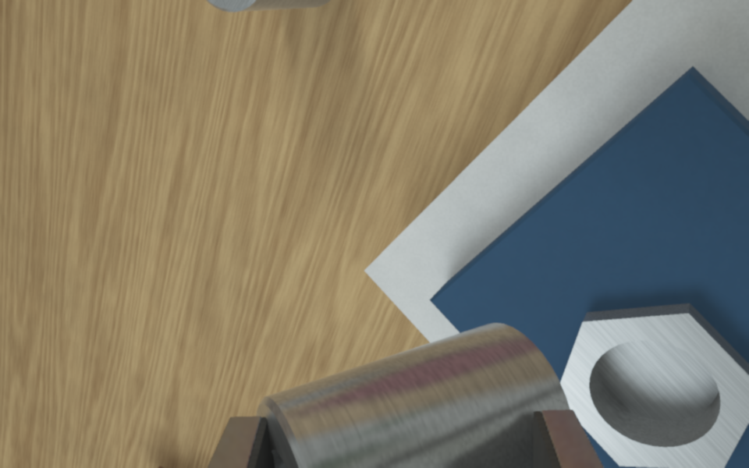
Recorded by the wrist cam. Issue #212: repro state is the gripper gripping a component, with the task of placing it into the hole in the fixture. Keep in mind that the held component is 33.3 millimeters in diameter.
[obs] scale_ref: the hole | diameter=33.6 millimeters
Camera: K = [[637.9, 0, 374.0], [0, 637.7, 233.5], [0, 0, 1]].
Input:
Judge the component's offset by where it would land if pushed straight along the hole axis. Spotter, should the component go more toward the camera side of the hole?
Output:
No

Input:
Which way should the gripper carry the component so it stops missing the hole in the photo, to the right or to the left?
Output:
It should carry it to the right.

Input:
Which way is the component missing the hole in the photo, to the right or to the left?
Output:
It's missing it to the left.

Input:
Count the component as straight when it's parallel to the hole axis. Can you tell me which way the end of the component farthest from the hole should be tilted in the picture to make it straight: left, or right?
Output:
Right

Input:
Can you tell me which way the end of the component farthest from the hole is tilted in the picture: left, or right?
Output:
Left

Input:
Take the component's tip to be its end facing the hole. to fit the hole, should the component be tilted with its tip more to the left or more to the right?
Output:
left

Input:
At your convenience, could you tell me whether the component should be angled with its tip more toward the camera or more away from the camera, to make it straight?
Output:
Away

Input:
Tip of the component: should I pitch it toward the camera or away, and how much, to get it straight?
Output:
Away, 8°

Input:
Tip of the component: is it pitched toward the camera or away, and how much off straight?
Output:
Toward, 8°
